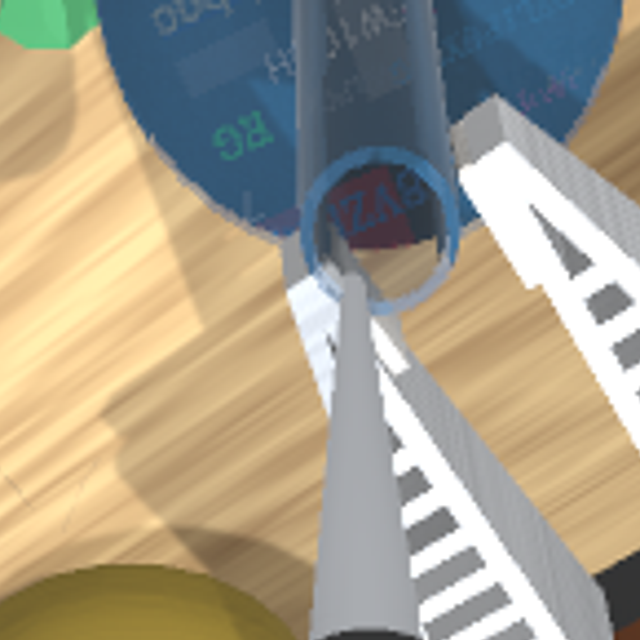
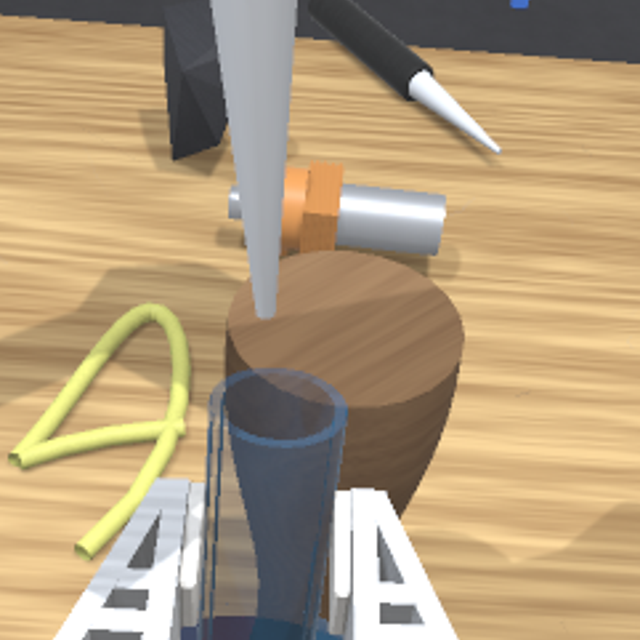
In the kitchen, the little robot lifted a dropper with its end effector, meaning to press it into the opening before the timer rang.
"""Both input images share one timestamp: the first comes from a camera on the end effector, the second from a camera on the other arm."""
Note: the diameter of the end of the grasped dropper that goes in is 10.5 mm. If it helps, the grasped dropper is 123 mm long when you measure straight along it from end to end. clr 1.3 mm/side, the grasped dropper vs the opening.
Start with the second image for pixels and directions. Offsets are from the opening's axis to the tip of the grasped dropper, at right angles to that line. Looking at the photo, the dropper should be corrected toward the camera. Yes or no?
Yes
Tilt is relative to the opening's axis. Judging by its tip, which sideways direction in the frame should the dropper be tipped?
Left
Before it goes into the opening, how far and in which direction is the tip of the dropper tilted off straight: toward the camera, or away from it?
8° away from the camera
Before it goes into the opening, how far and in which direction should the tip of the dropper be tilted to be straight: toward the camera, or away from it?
8° toward the camera
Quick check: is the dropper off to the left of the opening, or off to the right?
It's off to the left.
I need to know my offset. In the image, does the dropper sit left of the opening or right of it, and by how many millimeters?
Left of it, 2.3 mm
